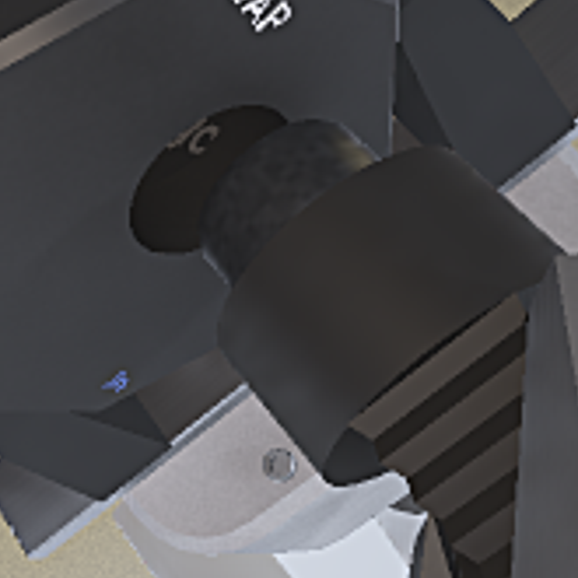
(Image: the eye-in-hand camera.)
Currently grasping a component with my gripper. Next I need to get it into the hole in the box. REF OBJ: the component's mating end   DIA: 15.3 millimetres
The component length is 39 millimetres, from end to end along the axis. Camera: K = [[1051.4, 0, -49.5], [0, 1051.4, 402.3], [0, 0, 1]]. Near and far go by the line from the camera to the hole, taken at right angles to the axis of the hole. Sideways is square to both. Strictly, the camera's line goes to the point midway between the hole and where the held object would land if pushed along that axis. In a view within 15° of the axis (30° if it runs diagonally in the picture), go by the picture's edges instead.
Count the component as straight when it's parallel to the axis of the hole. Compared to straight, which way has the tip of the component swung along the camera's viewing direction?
Toward the camera
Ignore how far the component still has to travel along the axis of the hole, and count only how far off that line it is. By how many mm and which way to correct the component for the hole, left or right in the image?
3.3 mm left
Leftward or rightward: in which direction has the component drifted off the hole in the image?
Rightward
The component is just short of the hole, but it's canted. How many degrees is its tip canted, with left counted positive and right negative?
+2°
